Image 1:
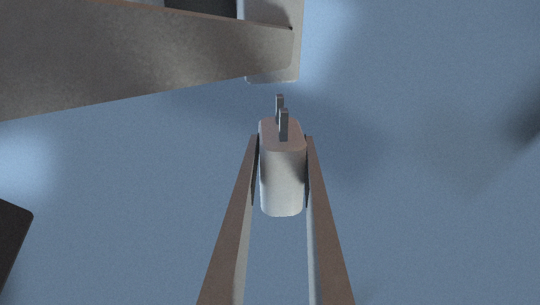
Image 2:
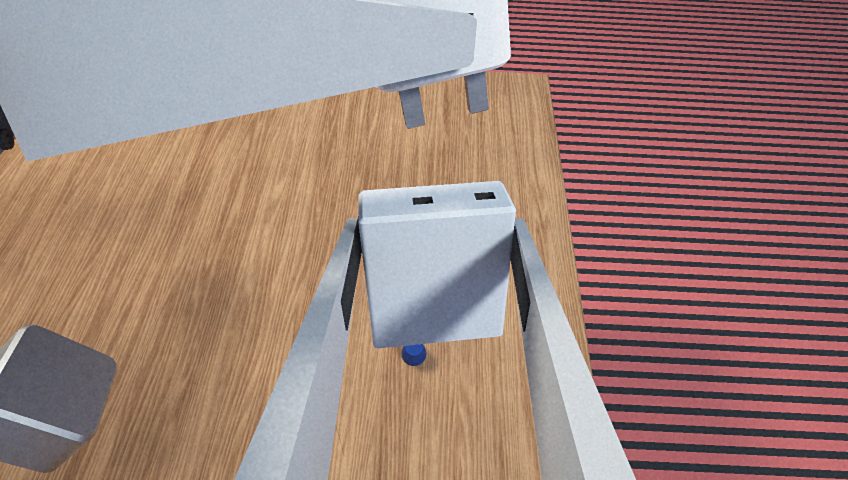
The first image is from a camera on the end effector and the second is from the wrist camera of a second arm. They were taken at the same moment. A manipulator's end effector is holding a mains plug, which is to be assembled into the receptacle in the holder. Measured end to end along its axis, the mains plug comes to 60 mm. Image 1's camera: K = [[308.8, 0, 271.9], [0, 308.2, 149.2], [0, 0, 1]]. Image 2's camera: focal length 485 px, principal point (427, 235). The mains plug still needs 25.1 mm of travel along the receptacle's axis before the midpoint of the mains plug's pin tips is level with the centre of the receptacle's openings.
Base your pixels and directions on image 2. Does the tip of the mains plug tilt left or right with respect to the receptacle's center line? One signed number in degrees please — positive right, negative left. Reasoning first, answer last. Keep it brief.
Tip at (447, 117)
10 mm back along its center line: (442, 89)
If it were straight, that would be at (447, 88)
The difference has a component of 4.4 px left
At about 3.07 px/mm, that's 4.4 / 3.07 = 1.4 mm
Its back end leans asin(1.4 / 10) = 8° that way, so its tip points right
=> 8
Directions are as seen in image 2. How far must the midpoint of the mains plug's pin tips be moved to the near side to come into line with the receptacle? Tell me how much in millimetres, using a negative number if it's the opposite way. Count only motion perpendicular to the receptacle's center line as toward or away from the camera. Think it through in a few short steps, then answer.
Image 2: tip at (447, 117), receptacle at (453, 198)
Image 1: tip at (281, 102), receptacle at (260, 54)
Let g be the gap along the axis, d the offset away from image 2's camera, and s the offset to the right in image 2
s ≈ -2.7 mm
In image 2 it looks 27.0 mm out along the axis: 0.86 g + 0.52 d = 27.0
In image 1 it looks 11.0 mm across the axis (right is positive): 0.96 d - 0.27 s = 11.0
Solving: g = 24.9 mm, d = 10.7 mm
=> 10.7
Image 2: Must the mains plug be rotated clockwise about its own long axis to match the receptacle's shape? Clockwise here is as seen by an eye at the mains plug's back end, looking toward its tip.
Yes
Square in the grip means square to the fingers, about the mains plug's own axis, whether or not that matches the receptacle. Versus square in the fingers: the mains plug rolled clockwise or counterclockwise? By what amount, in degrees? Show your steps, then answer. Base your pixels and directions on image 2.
Across its tip, its midline runs from (406, 127) to (487, 108)
Square in the fingers, that would run from (407, 129) to (485, 106)
So it's rolled about 6° clockwise
=> Clockwise, 6°
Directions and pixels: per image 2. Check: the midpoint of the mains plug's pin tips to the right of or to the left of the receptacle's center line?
Left
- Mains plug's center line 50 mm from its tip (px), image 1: (279, 181)
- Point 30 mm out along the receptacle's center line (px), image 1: (260, 110)
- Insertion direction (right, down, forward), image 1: [0.02, -0.80, -0.60]
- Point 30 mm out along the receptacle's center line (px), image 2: (455, 116)
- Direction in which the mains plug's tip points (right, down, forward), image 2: [0.16, 0.79, 0.60]
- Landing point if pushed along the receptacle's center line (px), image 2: (446, 183)
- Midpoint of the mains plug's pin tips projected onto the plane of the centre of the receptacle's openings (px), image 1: (283, 54)
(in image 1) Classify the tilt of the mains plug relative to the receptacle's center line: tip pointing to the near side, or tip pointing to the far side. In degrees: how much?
Far side, 9°
